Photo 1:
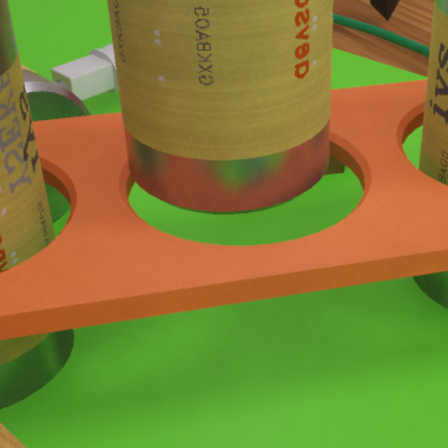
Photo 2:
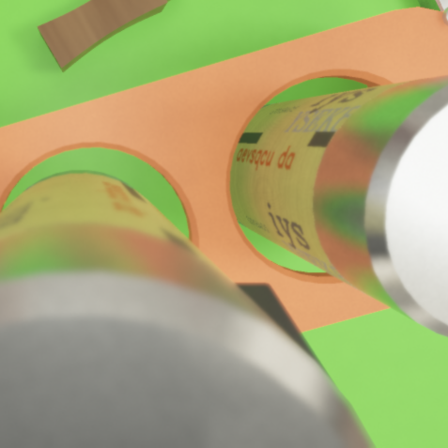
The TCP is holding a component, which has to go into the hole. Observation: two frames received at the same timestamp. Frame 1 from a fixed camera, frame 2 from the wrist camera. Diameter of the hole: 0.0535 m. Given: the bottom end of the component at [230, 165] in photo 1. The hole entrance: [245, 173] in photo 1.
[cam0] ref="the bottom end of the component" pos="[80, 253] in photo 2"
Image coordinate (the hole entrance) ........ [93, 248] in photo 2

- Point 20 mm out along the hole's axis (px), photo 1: [242, 91]
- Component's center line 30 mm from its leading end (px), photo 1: [223, 35]
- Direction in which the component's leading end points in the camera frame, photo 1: [-0.01, 0.80, 0.61]
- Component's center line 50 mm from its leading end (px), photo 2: [80, 334]
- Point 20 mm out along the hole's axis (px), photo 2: [95, 269]
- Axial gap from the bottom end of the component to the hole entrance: 2 mm
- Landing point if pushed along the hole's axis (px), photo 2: [80, 250]
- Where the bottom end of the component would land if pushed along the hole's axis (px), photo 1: [230, 175]
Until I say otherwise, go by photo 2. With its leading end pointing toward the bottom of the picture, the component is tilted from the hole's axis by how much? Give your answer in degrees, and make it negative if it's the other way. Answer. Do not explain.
0
